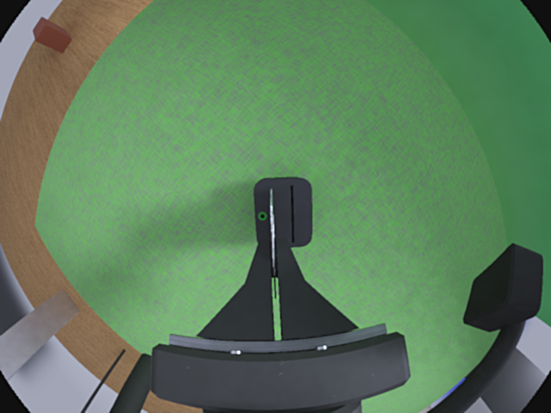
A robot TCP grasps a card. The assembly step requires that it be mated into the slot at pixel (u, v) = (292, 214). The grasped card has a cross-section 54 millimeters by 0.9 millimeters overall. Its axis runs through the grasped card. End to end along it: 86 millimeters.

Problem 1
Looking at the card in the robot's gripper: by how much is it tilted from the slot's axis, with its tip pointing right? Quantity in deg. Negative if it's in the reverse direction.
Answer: 0
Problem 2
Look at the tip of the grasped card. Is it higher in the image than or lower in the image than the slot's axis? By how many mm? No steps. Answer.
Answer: Lower, 2.3 mm
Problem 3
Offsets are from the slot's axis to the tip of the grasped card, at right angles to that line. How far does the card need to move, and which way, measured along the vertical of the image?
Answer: 2.3 mm toward the top
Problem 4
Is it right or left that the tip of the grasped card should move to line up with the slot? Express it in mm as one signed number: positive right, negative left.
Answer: 18.6
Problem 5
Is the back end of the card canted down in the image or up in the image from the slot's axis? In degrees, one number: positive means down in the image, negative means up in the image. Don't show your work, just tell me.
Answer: 0
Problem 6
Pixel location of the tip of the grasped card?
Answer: (272, 217)
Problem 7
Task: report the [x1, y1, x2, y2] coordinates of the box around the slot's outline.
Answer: [290, 185, 294, 242]
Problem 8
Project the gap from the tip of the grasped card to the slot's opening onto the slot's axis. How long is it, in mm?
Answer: Hard to tell from nearly end-on: roughly 0 to 8 mm. A side view would help.
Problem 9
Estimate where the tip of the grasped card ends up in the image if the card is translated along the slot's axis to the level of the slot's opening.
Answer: (272, 217)
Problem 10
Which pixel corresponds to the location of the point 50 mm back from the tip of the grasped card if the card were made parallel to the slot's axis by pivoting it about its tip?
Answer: (273, 234)
